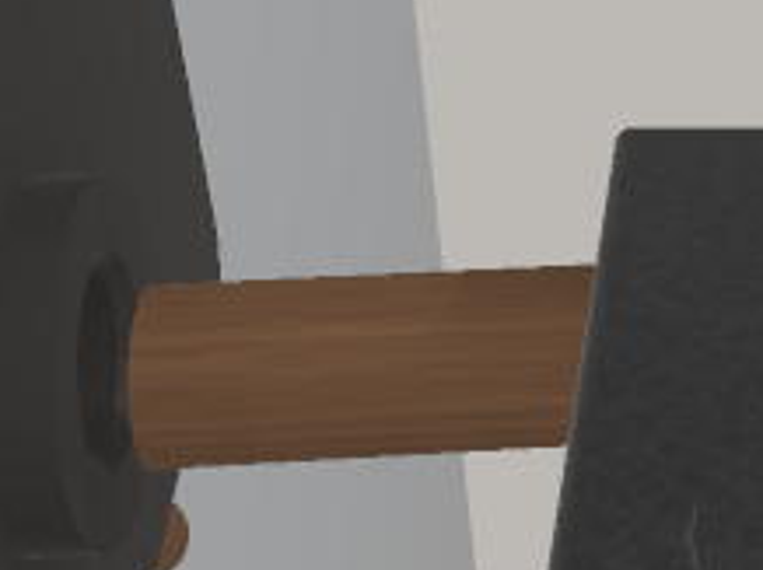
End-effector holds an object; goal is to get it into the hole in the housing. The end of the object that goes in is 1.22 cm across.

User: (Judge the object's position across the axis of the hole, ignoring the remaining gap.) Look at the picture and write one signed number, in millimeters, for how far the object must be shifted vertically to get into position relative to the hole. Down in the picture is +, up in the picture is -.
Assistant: -1 mm

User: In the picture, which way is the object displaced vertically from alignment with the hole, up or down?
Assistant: Down

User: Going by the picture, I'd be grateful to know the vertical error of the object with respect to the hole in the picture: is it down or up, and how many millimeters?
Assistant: Down, 1 mm

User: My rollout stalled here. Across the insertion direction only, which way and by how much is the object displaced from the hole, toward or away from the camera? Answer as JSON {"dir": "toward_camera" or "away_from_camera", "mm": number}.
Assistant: {"dir": "toward_camera", "mm": 2}

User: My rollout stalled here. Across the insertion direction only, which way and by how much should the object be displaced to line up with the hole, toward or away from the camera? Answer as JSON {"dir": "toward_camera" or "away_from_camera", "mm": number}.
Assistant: {"dir": "away_from_camera", "mm": 2}

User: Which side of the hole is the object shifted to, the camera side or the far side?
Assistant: The camera side, 2 mm.
